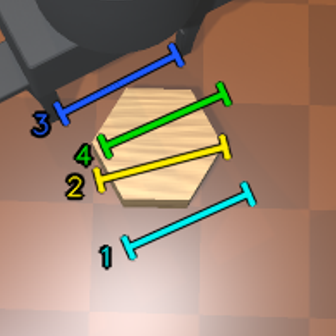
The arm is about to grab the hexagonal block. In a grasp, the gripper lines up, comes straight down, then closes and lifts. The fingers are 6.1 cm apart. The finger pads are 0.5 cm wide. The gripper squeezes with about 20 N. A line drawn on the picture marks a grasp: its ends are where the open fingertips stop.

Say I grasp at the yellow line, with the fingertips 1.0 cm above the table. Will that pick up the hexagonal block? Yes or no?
Yes
